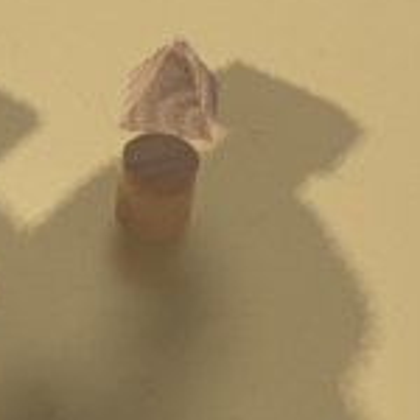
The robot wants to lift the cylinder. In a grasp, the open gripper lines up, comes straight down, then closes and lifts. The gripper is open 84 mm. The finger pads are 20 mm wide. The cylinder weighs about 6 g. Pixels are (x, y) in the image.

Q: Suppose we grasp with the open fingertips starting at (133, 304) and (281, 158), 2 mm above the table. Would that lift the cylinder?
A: No
